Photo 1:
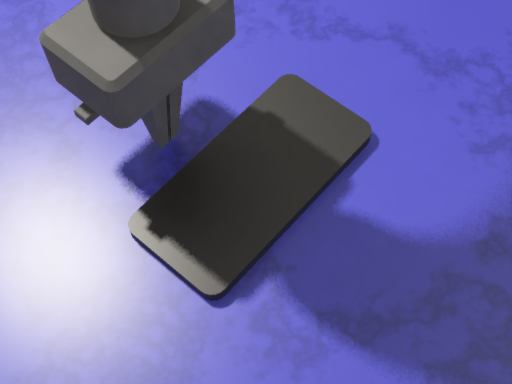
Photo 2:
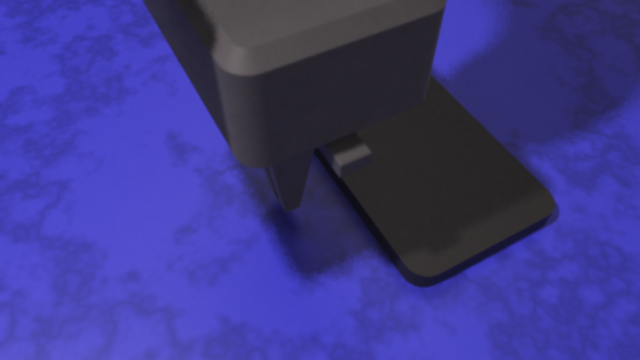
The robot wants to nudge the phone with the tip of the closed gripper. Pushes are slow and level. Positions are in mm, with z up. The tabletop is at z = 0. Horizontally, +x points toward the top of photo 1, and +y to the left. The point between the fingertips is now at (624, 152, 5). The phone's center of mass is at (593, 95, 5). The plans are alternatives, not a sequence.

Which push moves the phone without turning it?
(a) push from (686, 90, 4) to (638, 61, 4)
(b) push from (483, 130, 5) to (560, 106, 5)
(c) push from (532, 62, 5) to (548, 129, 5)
(b)

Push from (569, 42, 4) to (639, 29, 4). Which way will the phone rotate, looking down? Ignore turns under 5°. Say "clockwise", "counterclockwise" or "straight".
counterclockwise

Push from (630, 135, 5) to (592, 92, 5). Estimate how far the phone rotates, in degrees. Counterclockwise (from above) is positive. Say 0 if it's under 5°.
0

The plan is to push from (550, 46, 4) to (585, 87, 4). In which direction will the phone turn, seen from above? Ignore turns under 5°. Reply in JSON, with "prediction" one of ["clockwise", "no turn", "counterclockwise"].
{"prediction": "no turn"}

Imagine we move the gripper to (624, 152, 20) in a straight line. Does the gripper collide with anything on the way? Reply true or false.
false

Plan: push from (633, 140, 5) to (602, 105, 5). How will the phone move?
It slides along with almost no turn.

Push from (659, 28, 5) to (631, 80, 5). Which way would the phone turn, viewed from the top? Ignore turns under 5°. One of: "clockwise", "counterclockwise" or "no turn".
counterclockwise

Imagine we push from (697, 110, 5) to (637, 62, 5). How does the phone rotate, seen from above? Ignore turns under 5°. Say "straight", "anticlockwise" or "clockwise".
clockwise

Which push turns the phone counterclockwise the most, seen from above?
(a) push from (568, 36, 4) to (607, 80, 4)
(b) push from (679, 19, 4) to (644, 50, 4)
(a)

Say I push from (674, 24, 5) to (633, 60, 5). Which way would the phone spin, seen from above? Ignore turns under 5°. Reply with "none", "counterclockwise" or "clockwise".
none
